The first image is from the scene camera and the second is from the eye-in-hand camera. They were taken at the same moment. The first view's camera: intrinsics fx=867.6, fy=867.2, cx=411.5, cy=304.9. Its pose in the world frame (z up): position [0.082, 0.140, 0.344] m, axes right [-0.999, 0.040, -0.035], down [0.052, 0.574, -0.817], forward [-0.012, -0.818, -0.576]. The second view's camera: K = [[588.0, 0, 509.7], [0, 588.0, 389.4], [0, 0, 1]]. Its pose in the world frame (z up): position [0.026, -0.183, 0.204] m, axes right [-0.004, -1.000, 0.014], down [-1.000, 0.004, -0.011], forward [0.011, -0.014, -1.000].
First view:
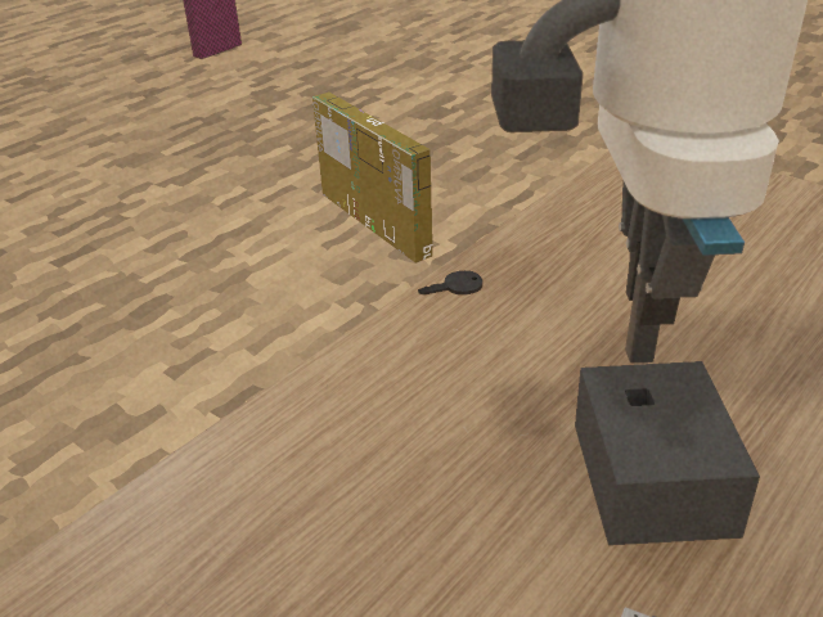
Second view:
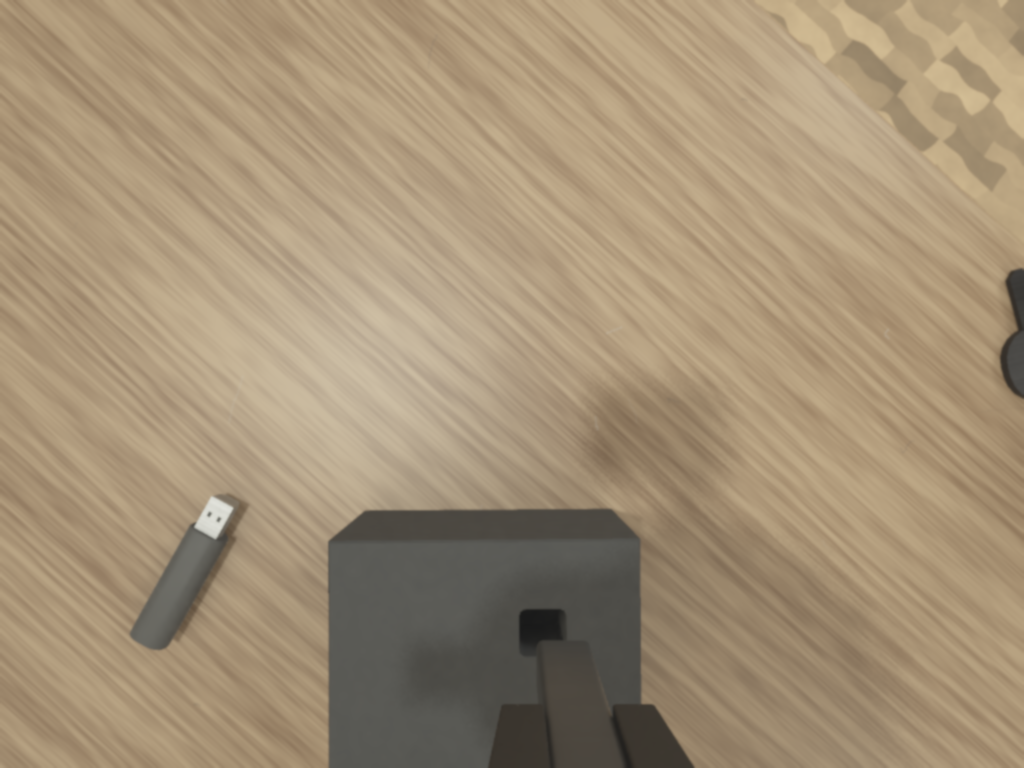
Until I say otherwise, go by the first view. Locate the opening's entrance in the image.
(639, 397)
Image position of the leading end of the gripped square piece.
(639, 356)
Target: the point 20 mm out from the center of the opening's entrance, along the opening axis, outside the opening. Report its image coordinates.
(644, 367)
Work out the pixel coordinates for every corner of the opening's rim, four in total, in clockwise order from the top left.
(624, 389), (648, 388), (655, 404), (630, 406)
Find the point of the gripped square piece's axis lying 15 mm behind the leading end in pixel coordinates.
(643, 332)
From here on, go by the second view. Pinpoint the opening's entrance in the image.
(542, 633)
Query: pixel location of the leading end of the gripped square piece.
(563, 665)
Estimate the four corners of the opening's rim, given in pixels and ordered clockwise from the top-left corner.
(519, 609), (566, 609), (566, 656), (519, 657)
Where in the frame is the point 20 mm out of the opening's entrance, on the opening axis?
(548, 667)
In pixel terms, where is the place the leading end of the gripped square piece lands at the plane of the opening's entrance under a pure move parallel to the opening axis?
(553, 623)
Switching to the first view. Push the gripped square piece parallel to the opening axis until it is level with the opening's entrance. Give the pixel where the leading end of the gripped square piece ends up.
(633, 393)
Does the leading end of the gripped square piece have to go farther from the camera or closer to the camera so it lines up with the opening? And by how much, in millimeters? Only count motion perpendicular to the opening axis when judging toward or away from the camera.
closer, 2.0 mm
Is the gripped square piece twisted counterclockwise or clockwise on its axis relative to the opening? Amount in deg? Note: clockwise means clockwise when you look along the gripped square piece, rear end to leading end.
0°
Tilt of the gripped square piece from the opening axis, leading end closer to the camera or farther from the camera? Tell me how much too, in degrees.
farther, 1°
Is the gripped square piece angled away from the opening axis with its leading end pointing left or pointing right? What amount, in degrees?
left, 1°
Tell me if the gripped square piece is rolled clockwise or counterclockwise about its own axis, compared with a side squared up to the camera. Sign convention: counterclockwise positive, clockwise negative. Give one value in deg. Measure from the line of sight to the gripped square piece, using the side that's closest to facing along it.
20
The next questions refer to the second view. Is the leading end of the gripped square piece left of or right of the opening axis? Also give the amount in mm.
right, 3.4 mm
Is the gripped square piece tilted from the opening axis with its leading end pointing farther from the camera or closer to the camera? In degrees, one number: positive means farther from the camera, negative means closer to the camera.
0
